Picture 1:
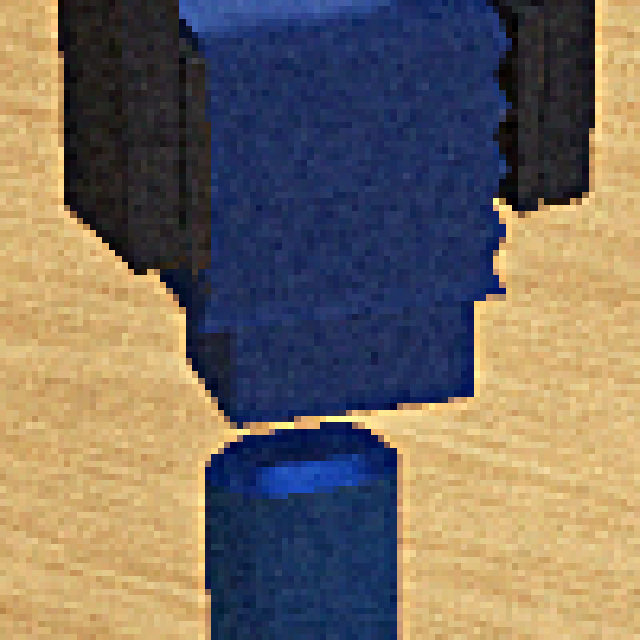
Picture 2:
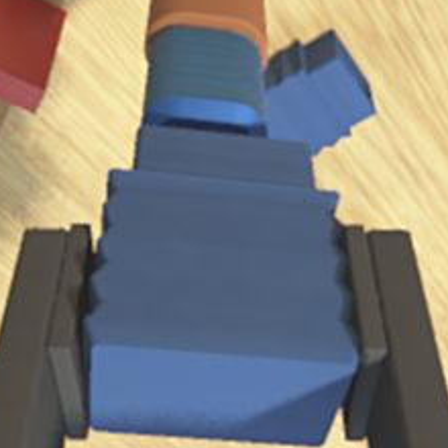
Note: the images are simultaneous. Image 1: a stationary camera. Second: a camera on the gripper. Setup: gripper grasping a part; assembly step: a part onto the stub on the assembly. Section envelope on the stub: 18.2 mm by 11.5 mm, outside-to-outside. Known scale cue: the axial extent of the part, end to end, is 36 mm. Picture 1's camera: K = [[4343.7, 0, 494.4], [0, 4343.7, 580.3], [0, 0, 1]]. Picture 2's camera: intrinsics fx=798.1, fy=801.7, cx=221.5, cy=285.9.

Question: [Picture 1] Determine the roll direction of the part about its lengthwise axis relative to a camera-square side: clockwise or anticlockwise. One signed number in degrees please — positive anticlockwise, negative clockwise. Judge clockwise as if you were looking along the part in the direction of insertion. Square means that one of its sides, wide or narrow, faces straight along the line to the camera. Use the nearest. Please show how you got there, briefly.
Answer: Across its leading end, its midline runs from (206, 394) to (449, 364)
Square to the camera, that would run from (201, 379) to (455, 379)
So it's rolled about 16° anticlockwise
Answer: 16
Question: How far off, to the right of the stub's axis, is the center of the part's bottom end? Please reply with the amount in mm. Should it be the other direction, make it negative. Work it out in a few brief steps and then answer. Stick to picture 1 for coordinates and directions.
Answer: Leading end at (328, 379), stub at (302, 444)
Gap along the axis ≈ 6.7 mm
Pushed straight on, it lands at (329, 446)
Its miss has a component of 26.9 px to the right
Scale that way ≈ 10.99 px/mm
Offset = 26.9 / 10.99 = 2.4 mm
Answer: 2.4
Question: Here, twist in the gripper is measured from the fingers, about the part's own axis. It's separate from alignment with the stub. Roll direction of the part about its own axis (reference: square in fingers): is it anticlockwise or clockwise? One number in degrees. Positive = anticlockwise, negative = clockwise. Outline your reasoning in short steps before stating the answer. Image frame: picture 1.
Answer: Across its leading end, its midline runs from (206, 394) to (449, 364)
Square in the fingers, that would run from (211, 400) to (443, 358)
So it's rolled about 7° clockwise
Answer: -7
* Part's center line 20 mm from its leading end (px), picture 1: (327, 172)
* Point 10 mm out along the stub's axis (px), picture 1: (301, 343)
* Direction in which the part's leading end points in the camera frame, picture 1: [-0.01, 0.89, 0.45]
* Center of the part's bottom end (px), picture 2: (217, 181)
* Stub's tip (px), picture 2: (203, 142)
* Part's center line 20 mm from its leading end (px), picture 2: (217, 288)
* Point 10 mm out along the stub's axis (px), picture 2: (202, 188)
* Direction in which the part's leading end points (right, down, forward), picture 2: [0.00, -0.72, 0.69]
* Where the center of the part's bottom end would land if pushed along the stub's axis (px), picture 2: (218, 151)
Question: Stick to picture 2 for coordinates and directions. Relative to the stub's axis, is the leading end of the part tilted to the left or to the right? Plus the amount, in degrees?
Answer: 0°
